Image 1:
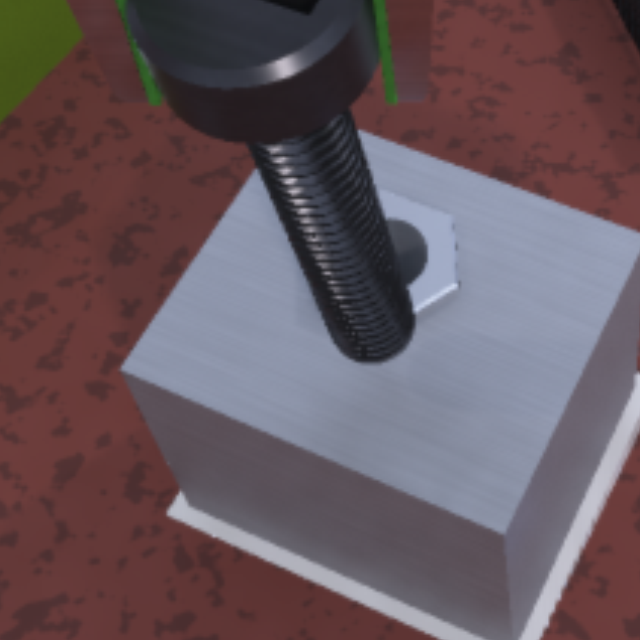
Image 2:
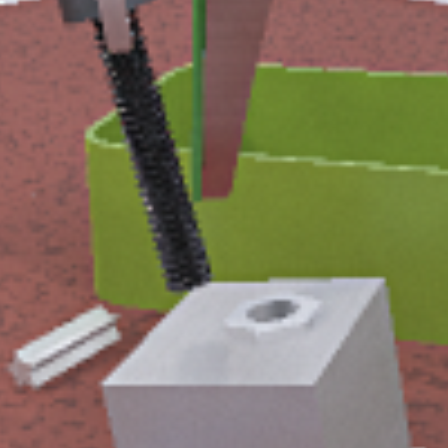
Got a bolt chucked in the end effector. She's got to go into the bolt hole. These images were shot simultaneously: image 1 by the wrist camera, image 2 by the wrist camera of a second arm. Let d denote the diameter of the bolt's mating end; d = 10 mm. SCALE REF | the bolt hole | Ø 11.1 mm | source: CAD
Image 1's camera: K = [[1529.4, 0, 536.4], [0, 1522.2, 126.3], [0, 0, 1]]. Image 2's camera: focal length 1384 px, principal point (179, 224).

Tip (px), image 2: (190, 284)
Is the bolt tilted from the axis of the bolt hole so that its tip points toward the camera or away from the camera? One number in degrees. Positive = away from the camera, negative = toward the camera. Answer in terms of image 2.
-3
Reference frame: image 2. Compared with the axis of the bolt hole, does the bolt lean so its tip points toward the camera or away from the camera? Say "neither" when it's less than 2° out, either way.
Toward
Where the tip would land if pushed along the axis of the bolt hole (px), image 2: (199, 325)
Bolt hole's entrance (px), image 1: (383, 255)
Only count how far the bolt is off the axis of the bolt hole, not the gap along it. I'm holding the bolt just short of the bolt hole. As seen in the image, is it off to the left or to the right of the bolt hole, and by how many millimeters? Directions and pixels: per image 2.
To the left, 15 mm
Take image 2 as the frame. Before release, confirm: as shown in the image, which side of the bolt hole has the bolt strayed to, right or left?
Left
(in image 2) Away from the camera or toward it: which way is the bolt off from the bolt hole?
toward
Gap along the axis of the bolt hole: 9 mm
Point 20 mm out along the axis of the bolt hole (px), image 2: (255, 217)
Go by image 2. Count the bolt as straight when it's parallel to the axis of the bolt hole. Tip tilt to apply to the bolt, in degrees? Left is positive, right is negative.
+5°
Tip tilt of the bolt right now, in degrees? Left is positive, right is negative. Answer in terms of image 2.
-5°
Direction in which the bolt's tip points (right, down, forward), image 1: [0.06, 0.52, 0.85]
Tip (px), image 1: (374, 326)
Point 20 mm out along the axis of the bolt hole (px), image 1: (367, 163)
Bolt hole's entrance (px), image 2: (272, 310)
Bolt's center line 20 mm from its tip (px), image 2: (163, 190)
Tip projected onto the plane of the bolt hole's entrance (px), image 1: (381, 363)
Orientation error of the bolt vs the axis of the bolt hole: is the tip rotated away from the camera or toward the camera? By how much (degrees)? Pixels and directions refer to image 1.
4° away
